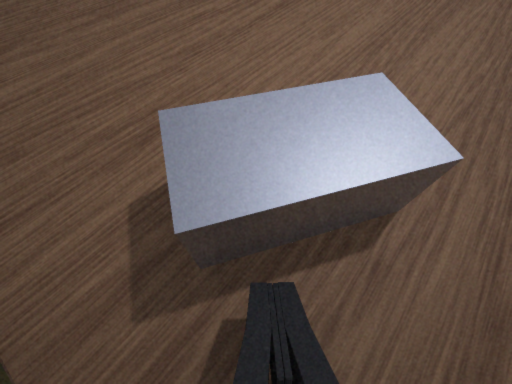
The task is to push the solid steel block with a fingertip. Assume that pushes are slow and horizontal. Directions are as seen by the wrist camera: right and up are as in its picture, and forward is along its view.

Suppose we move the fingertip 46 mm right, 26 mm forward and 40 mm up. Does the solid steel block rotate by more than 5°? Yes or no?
Yes

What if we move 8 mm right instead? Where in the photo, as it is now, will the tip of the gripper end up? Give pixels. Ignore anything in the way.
(290, 300)

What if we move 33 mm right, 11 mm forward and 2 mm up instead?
(338, 286)

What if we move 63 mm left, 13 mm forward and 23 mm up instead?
(139, 239)

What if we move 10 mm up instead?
(271, 276)

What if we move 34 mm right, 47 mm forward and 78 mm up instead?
(319, 141)
